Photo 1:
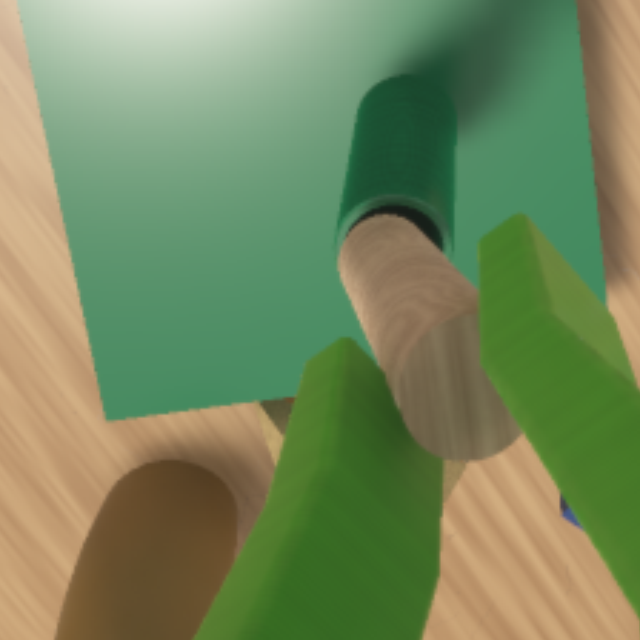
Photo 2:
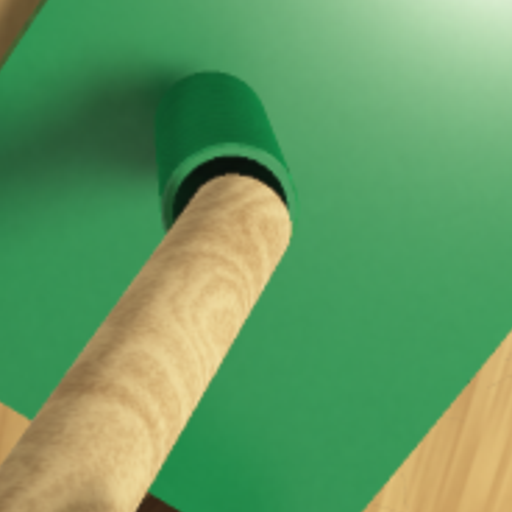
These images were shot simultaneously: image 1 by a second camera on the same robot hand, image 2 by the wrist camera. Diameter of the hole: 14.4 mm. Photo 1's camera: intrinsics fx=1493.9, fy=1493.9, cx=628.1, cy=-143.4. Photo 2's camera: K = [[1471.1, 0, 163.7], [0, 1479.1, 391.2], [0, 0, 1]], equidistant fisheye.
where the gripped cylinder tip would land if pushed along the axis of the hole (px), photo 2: (238, 216)
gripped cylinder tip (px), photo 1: (384, 260)
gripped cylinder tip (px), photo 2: (240, 222)
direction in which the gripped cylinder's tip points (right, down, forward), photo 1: [-0.25, 0.12, 0.96]

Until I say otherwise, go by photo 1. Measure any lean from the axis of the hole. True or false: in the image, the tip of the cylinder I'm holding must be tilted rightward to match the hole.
True

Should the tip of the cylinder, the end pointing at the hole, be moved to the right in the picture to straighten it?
Yes
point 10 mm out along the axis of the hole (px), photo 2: (236, 236)
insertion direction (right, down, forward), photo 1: [-0.10, -0.26, 0.96]
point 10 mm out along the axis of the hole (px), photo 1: (389, 286)
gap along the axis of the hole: 2.7 mm
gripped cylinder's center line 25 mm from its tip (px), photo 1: (403, 288)

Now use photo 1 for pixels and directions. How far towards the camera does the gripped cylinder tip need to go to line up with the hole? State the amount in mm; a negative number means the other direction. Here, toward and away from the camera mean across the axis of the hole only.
0.3
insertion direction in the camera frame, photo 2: [-0.03, -0.41, 0.91]
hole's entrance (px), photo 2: (230, 211)

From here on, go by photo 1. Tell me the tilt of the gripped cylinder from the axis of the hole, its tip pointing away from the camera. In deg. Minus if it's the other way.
23

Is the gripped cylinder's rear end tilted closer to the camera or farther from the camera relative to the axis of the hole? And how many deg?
23° closer
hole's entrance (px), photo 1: (393, 249)
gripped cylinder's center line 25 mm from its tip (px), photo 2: (172, 327)
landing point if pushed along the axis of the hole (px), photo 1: (385, 251)
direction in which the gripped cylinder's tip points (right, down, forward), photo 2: [0.33, -0.54, 0.77]
